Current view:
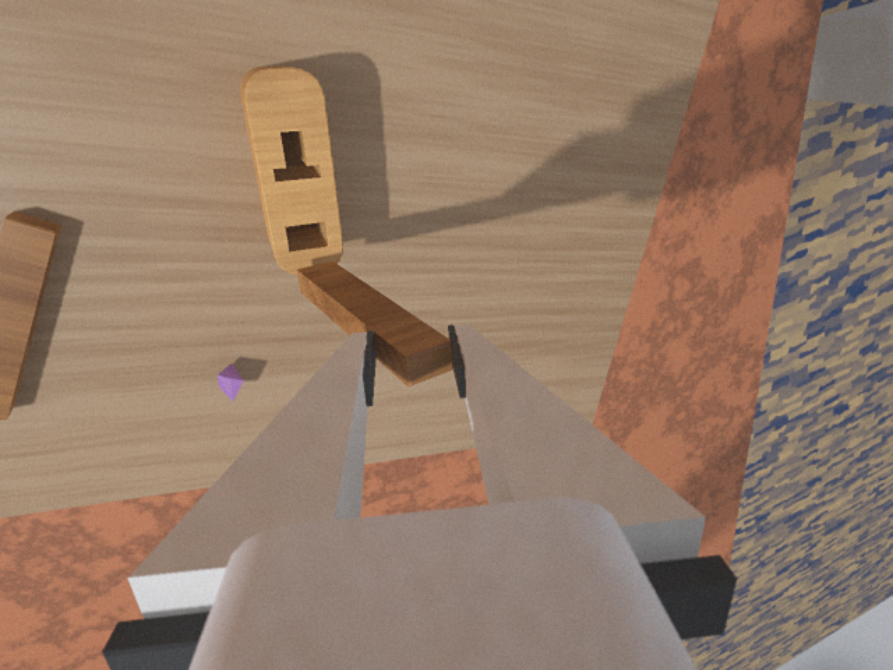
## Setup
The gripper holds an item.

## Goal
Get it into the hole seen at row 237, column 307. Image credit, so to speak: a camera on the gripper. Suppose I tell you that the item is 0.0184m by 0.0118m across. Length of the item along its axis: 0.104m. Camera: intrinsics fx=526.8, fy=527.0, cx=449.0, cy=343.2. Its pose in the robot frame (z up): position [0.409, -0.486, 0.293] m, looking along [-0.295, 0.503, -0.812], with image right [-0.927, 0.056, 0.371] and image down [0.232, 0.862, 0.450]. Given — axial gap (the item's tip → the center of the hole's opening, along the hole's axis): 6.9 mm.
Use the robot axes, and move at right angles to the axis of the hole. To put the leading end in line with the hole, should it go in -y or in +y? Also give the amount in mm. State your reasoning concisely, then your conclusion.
Move right ≈ 4.8 mm, along [-0.97, -0.25, 0.00]
Move away from the camera ≈ -17.0 mm, along [-0.25, 0.97, 0.00]
y: 4.8 × -0.25 + -17.0 × 0.97 = -17.7 mm
Final answer: -y, 17.7 mm
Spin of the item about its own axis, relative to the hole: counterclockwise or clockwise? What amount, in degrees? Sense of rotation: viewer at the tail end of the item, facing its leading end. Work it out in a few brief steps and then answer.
Across its leading end, its midline runs from [299, 280] to [332, 272]
Matched to the hole, that would run from [299, 280] to [332, 272]
So it's rolled about 0°
Final answer: 0°
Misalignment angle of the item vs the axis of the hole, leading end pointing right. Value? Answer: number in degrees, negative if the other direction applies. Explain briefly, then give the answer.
Leading end at [316, 276]
50 mm back along its center line: [361, 310]
If it were straight, that would be at [336, 318]
The difference has a component of 25.8 px right
At about 2.45 px/mm, that's 25.8 / 2.45 = 10.5 mm
Its tail end leans asin(10.5 / 50) = 12° that way, so its leading end points left
Final answer: -12
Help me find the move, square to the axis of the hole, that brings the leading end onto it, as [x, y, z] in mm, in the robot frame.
[-0.3, -17.7, 0.0]
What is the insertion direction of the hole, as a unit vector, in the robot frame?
[0.00, 0.00, -1.00]
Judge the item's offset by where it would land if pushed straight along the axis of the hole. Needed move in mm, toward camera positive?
17.0 mm
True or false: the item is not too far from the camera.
False
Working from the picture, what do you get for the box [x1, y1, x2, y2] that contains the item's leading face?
[297, 262, 333, 290]
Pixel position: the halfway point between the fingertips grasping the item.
[411, 341]
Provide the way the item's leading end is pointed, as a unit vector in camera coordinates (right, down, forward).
[-0.56, -0.38, 0.73]
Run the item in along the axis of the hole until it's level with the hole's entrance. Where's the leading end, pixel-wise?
[313, 271]
